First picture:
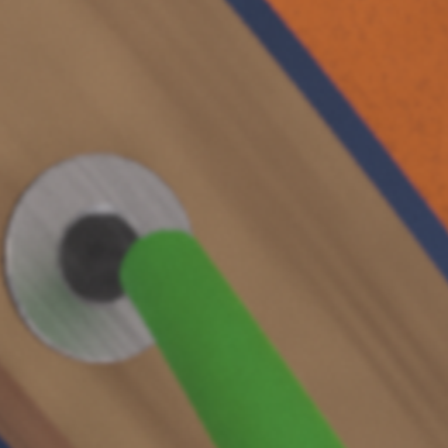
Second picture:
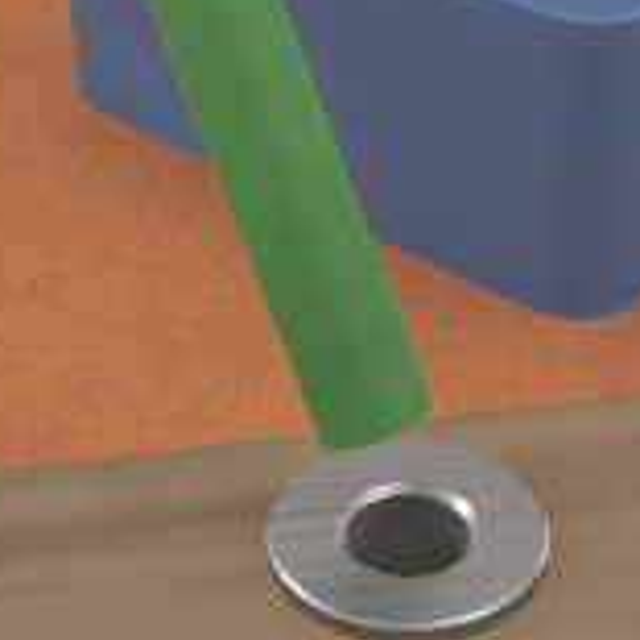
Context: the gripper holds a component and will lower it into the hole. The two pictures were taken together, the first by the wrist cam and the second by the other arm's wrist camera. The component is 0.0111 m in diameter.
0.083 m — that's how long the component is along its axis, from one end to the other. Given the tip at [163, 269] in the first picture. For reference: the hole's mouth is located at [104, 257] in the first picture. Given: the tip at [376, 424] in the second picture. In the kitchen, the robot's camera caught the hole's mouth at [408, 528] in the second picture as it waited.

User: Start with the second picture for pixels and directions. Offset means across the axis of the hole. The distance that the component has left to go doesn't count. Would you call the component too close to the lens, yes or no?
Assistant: Yes

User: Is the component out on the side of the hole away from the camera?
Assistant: No

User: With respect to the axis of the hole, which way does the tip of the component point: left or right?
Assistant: Right

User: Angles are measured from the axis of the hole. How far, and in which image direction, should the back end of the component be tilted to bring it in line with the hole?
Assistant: 20.3° to the right

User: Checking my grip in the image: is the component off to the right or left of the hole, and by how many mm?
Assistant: Left, 3 mm

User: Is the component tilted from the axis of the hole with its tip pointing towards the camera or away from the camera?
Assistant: Towards
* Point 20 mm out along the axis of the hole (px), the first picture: [169, 248]
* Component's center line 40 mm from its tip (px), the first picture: [273, 440]
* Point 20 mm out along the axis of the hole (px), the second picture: [410, 363]
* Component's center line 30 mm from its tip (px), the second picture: [260, 119]
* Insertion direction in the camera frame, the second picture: [-0.01, 0.75, 0.66]
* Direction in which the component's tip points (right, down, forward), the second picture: [0.34, 0.88, 0.33]
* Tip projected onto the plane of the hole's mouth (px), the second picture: [377, 533]
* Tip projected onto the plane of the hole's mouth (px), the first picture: [120, 273]

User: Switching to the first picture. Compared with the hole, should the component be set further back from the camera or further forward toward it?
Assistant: Further forward

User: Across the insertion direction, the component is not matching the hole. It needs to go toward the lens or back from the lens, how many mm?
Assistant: Toward the lens, 2 mm.
